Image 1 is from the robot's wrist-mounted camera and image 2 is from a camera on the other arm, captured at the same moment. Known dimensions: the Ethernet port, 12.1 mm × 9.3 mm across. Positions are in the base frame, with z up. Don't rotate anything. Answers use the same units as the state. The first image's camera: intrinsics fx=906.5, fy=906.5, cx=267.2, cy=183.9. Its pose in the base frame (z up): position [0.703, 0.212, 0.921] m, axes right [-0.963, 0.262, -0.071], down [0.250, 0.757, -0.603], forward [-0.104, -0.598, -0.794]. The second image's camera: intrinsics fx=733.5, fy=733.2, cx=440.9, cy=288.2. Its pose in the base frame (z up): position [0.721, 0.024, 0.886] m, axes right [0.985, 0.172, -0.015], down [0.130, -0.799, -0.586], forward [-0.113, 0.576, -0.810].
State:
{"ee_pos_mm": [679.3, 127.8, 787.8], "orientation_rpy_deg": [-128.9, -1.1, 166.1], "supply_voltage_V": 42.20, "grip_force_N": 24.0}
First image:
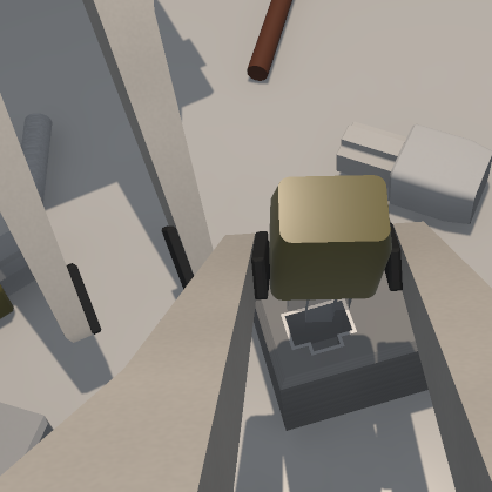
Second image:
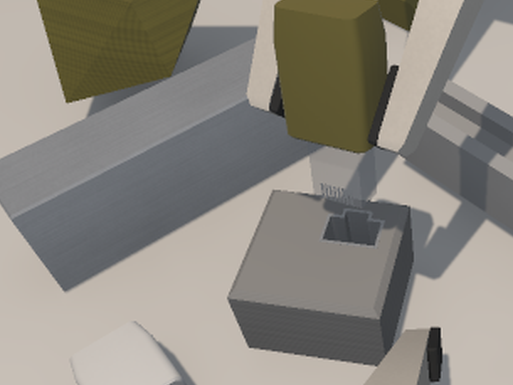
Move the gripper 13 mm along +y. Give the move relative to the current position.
[0.0, 13.0, 0.0]
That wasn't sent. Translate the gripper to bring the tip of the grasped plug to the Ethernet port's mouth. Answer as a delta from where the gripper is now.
[0.0, -0.1, -11.6]
